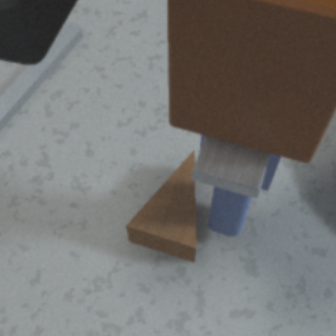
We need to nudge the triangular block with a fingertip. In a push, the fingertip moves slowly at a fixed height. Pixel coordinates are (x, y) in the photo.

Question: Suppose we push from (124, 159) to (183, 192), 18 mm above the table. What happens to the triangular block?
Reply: It slides, and turns clockwise by about 35° (seen from above).
